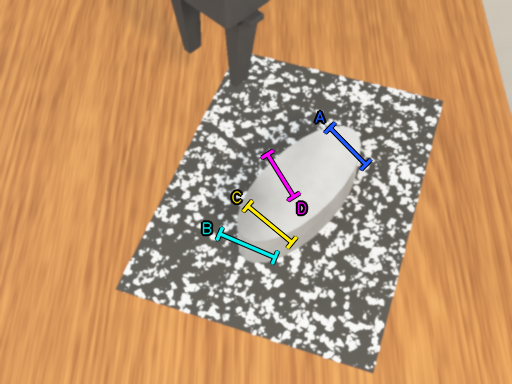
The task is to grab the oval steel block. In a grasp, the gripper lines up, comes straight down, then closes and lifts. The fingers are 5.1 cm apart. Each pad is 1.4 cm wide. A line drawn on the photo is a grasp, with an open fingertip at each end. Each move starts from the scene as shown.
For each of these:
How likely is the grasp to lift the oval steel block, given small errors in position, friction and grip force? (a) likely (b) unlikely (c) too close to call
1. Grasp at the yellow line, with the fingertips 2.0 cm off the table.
b
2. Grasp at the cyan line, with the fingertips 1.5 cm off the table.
b
